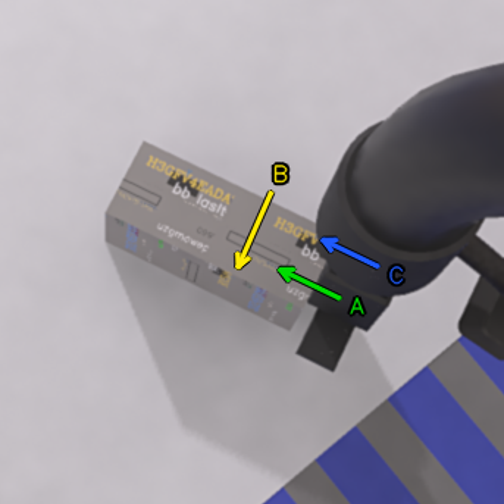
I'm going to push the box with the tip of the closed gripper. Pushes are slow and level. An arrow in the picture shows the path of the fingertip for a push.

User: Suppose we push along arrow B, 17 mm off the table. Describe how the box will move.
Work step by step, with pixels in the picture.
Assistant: The push goes from (271, 192) to (238, 266).
In the picture, it goes mostly down.
The center of mass is at (218, 237). Projected to the push's height, it's at (216, 243).
The push's line passes right of the center of mass.
Pushing down, right of the center of mass, turns it clockwise.
Answer: It slides, and turns clockwise by about 35° (seen from above).
